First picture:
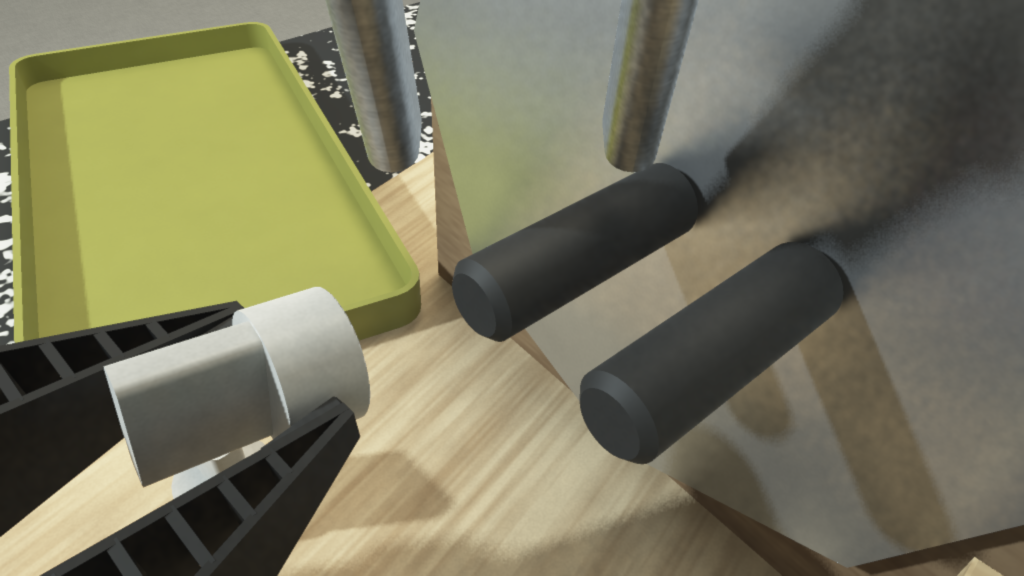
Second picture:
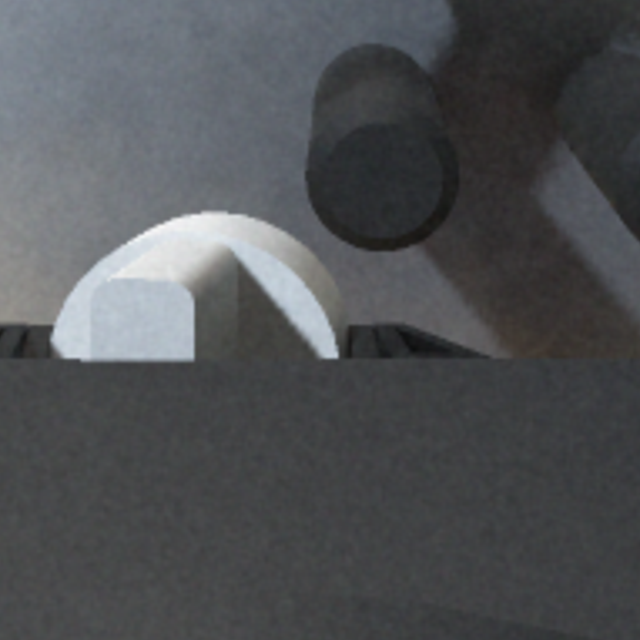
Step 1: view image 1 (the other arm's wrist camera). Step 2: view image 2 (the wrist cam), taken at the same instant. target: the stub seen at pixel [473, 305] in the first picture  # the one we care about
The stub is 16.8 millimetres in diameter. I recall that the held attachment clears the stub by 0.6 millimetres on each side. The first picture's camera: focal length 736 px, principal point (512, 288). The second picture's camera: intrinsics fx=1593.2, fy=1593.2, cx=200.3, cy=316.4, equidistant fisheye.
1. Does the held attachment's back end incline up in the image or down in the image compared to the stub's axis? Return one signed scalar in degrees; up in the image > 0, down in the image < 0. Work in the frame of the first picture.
8
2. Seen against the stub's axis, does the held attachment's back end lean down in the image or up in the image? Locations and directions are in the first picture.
Up
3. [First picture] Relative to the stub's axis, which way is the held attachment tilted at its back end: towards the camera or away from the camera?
Towards
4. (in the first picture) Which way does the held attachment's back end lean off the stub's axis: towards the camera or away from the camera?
Towards
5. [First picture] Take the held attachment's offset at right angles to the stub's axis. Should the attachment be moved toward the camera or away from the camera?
toward the camera
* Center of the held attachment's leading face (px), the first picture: (338, 352)
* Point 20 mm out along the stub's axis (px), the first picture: (379, 357)
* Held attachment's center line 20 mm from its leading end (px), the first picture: (233, 390)
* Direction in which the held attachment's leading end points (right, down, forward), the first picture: [0.80, -0.29, 0.53]
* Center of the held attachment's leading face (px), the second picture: (218, 346)
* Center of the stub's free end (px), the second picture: (383, 180)
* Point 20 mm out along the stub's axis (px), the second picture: (388, 223)
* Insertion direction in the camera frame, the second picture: [0.09, -0.29, 0.95]
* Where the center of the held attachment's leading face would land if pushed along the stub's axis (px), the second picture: (231, 291)
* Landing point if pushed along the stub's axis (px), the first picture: (424, 307)
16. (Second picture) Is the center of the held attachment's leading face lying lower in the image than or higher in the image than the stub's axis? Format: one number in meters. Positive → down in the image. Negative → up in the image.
0.0127
